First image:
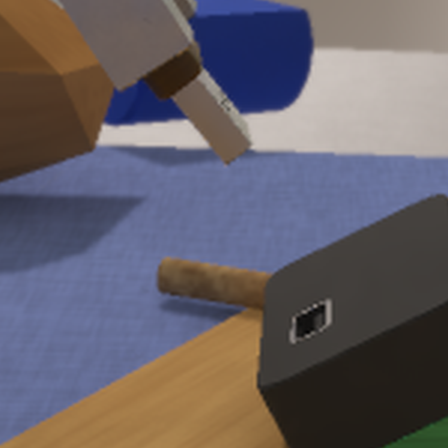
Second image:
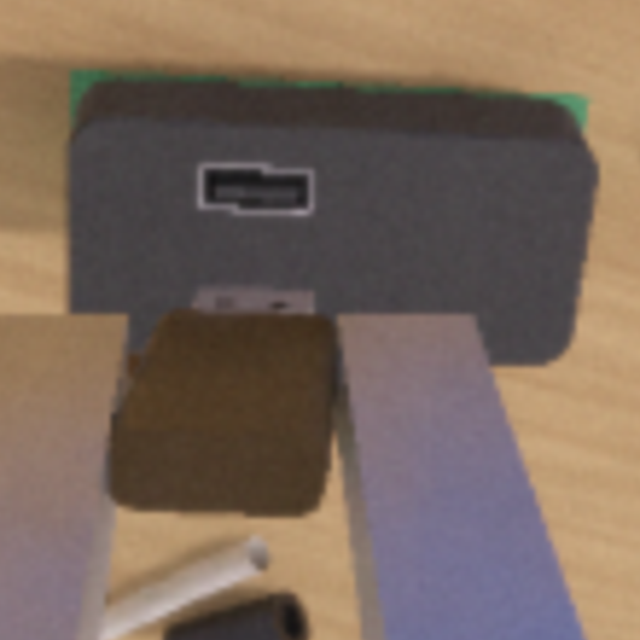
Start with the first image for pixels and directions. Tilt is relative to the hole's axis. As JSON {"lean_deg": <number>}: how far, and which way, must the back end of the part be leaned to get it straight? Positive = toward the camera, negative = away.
{"lean_deg": -4}

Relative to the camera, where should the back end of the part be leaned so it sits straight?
Away from the camera

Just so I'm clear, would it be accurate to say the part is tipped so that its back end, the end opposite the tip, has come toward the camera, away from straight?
Yes

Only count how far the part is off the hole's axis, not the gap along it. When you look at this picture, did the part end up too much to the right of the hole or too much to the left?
right

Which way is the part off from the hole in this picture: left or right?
right

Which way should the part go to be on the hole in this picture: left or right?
left

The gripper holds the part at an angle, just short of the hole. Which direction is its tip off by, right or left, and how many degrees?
Right, 11 degrees
